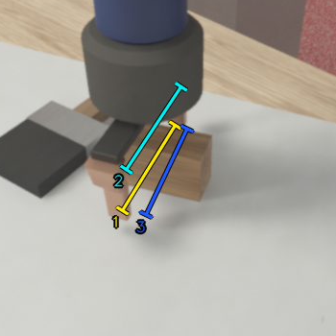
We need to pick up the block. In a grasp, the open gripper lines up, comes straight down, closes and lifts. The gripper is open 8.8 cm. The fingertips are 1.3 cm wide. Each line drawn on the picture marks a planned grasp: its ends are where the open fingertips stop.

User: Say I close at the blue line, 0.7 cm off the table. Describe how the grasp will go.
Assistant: It's held firmly, and lifts cleanly.
